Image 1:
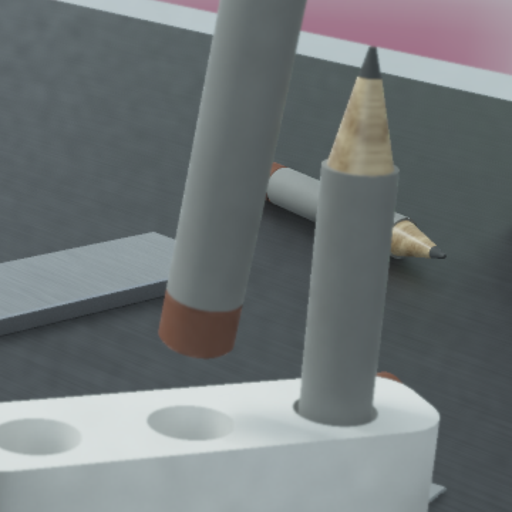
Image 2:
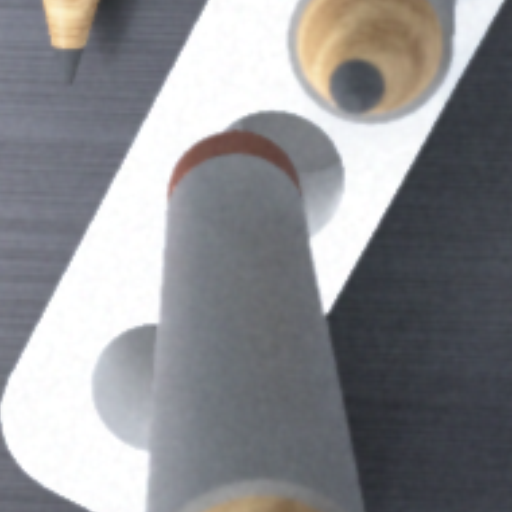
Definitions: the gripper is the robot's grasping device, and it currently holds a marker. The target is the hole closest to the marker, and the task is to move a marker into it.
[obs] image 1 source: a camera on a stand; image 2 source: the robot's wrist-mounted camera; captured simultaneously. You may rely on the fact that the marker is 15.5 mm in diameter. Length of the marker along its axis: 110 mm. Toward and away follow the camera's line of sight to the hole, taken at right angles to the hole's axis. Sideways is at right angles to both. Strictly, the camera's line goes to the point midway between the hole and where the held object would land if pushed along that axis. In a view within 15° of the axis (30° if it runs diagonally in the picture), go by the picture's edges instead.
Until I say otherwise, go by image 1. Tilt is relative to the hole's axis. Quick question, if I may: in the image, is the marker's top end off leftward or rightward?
It is off 7° rightward.
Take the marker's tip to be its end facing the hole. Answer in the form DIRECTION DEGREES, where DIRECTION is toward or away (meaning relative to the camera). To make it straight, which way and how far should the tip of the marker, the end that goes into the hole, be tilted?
toward 6
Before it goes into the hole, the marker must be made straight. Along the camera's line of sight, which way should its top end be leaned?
Away from the camera
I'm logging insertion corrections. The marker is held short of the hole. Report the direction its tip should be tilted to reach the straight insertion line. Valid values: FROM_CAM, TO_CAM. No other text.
TO_CAM
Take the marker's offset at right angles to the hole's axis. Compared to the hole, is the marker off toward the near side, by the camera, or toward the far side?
Toward the far side, 4.2 mm.
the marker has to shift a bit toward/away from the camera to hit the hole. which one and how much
toward, 4.2 mm
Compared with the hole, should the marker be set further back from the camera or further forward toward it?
Further forward
